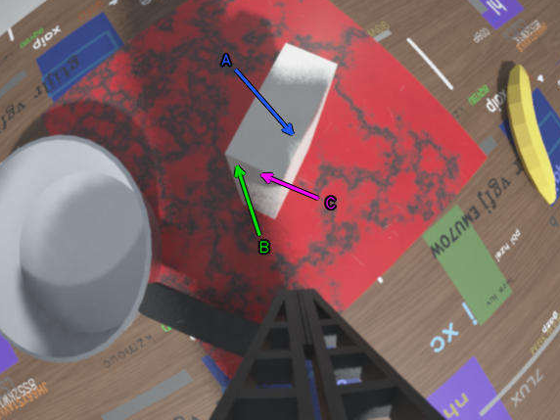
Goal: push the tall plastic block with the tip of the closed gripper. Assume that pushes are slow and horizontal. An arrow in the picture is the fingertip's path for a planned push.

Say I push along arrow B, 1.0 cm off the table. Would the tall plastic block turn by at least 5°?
Yes
